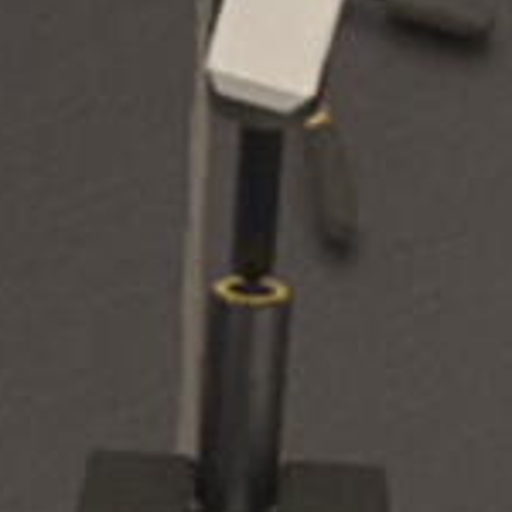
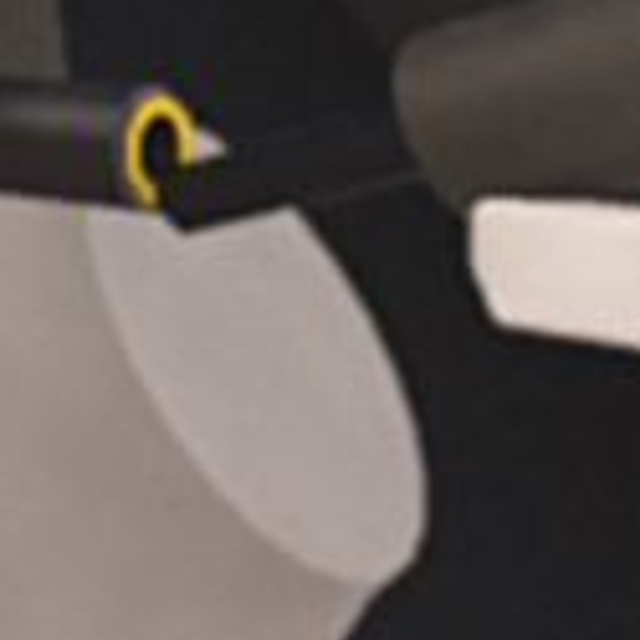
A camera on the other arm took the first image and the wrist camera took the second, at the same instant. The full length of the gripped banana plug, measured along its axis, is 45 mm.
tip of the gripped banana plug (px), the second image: [169, 203]
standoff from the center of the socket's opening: 0.6 mm
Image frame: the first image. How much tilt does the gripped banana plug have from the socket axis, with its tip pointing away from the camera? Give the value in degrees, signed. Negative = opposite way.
18
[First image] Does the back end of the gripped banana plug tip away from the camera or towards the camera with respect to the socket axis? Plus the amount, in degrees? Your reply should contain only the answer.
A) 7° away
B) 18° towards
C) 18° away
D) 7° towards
B
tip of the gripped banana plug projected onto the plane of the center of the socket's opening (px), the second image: [160, 202]
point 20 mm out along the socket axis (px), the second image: [498, 184]
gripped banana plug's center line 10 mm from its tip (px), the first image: [258, 177]
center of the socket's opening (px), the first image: [251, 289]
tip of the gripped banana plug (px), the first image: [251, 272]
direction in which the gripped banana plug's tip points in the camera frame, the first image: [-0.08, 0.89, 0.44]
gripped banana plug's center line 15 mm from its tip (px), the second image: [403, 140]
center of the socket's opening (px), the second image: [159, 150]
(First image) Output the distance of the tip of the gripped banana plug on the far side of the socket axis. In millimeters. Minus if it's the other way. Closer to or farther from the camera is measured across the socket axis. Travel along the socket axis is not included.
2.9
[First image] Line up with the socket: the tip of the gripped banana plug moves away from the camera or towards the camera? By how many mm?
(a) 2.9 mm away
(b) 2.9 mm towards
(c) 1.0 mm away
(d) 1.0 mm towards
b
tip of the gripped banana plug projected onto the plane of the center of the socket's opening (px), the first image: [251, 279]
